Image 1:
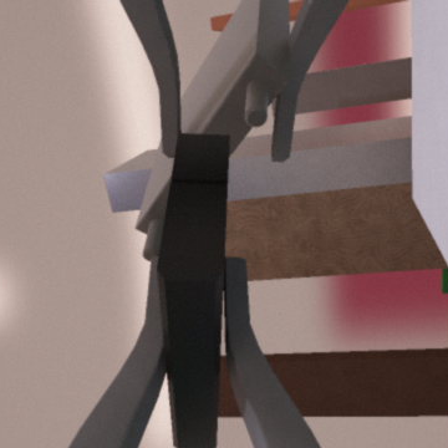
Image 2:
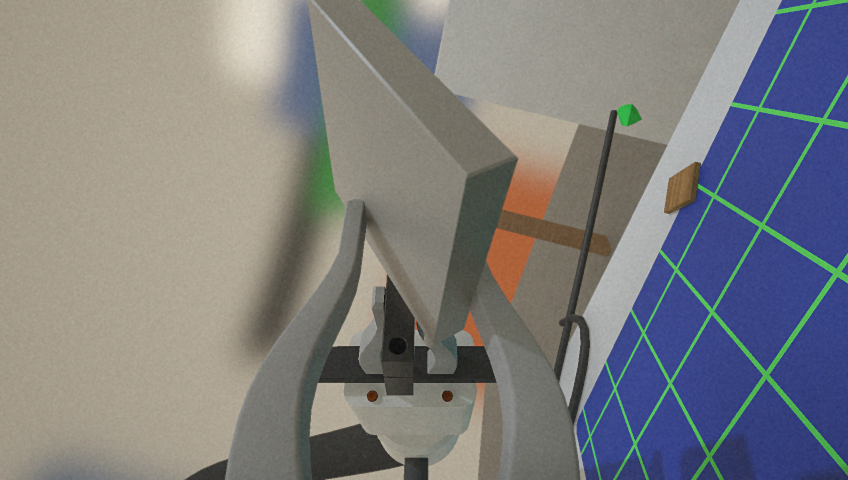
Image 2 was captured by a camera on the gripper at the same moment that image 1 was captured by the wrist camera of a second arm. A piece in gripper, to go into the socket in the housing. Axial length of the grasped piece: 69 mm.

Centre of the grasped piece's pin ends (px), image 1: (196, 196)
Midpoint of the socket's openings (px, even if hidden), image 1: (204, 244)
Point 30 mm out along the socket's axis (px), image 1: (210, 164)
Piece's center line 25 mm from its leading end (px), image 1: (207, 137)
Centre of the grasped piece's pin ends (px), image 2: (392, 278)
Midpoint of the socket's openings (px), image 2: (401, 278)
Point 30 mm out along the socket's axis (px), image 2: (398, 220)
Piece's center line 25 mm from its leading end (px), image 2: (392, 225)
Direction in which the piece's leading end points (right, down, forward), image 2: [-0.07, 0.60, 0.80]
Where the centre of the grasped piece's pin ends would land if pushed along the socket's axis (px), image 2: (393, 293)
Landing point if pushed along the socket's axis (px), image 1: (193, 224)
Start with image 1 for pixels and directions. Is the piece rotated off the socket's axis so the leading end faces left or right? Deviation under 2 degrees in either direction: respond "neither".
Left
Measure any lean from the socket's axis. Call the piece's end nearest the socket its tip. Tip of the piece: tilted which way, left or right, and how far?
3° to the left
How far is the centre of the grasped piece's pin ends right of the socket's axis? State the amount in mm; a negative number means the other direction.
-2.6
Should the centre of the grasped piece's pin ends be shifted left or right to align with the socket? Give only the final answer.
Right
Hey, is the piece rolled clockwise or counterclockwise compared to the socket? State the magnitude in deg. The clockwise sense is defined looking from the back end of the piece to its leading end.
31 degrees counterclockwise
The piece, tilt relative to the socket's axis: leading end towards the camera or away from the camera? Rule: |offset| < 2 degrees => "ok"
ok
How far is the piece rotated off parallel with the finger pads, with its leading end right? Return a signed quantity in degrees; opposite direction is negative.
-2
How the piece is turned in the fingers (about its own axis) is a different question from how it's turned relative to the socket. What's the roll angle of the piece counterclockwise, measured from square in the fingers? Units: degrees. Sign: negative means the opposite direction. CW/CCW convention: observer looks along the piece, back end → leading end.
31
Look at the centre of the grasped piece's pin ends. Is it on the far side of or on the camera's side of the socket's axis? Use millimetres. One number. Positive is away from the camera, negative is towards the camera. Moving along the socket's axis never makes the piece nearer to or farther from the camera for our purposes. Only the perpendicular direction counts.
-5.5
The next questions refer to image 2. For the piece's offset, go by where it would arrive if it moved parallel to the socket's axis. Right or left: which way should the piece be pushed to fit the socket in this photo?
It should be pushed to the right.
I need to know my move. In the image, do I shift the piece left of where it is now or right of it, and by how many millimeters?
Right of it, 2.7 mm
